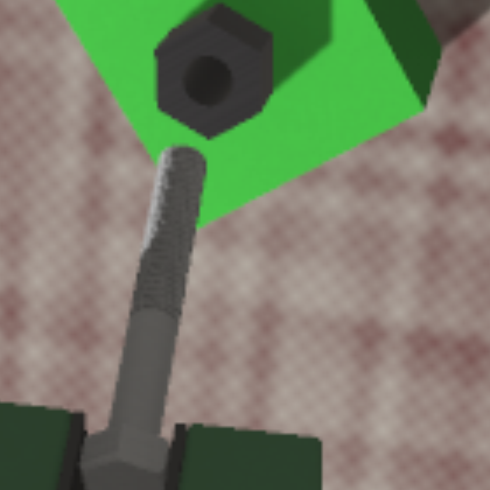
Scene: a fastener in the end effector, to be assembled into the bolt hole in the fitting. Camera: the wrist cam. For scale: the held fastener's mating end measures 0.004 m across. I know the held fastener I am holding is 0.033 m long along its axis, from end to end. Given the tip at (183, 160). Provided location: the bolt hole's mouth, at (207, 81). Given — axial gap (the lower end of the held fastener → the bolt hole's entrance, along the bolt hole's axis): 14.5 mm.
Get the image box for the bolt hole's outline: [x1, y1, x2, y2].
[182, 55, 233, 105]
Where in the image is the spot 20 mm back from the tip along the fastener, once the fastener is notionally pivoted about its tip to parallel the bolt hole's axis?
(130, 240)
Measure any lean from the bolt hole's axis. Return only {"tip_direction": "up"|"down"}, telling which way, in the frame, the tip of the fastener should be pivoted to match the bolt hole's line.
{"tip_direction": "down"}
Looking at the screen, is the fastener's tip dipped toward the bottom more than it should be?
No
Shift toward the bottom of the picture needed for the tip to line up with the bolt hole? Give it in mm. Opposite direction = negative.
-2.9
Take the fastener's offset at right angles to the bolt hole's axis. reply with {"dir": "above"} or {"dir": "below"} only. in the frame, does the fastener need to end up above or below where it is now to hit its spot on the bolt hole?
{"dir": "above"}
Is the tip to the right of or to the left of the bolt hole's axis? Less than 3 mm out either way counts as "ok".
ok
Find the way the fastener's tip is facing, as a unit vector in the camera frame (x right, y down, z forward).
[0.07, -0.80, 0.59]
